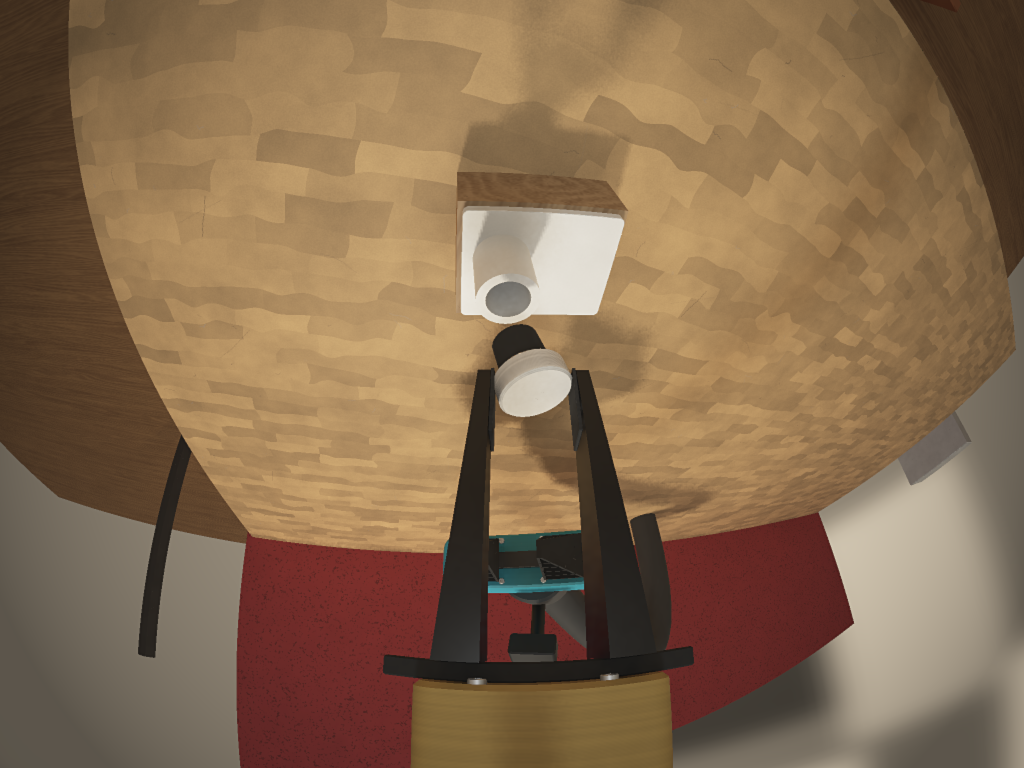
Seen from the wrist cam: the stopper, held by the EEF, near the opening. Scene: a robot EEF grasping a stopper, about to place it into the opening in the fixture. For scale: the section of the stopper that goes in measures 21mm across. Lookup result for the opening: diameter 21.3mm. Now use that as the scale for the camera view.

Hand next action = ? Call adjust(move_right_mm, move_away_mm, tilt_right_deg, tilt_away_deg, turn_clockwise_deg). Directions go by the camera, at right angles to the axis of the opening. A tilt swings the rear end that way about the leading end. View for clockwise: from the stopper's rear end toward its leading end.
adjust(0.2, -1.9, -10, -1, 0)

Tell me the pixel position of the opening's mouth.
(508, 299)

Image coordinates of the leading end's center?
(514, 341)

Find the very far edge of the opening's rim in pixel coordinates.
(511, 316)

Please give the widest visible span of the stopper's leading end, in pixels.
47 px

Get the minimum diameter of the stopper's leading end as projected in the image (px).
31 px

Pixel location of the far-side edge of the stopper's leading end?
(517, 357)

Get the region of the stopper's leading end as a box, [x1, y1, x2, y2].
[492, 324, 537, 358]

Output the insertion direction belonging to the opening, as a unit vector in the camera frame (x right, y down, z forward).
[-0.11, -0.78, 0.62]

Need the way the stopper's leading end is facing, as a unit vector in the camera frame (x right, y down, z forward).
[-0.29, -0.75, 0.59]

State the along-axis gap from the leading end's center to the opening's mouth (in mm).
25 mm

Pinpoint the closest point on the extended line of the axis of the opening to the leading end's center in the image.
(514, 338)

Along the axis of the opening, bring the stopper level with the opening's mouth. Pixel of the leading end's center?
(508, 303)
